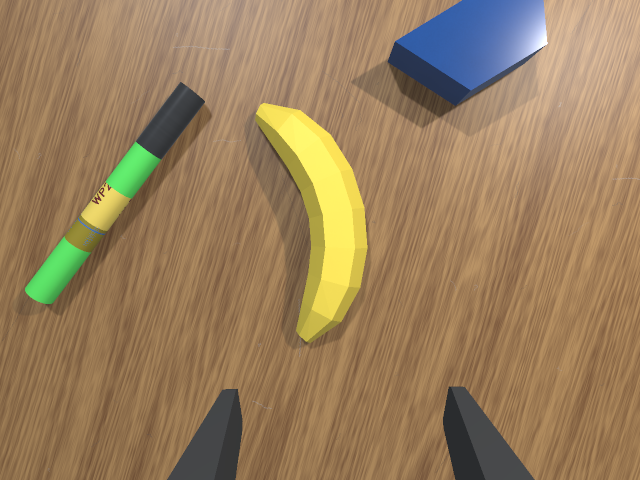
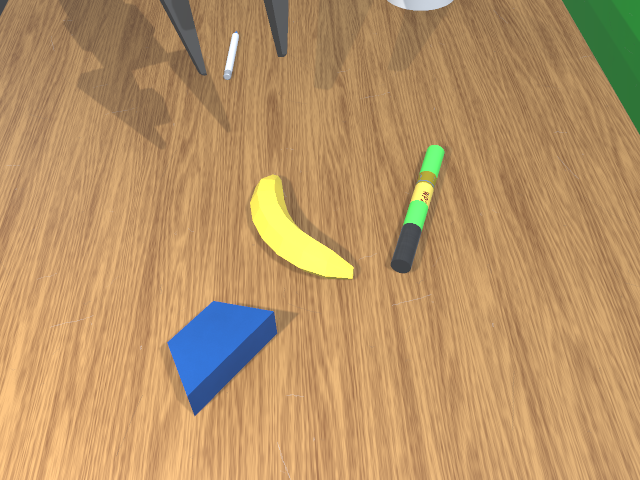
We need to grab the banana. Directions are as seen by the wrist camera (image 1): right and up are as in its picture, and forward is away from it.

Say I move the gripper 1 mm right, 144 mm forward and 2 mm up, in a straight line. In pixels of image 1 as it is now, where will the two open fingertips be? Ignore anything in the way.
(284, 314) and (381, 313)

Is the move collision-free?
No

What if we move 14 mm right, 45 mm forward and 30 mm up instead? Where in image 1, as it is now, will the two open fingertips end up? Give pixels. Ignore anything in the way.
(298, 282) and (450, 280)

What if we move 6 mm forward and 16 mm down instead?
(244, 452) and (439, 450)

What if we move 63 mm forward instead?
(266, 350) and (404, 349)

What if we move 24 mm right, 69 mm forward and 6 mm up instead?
(323, 334) and (457, 332)
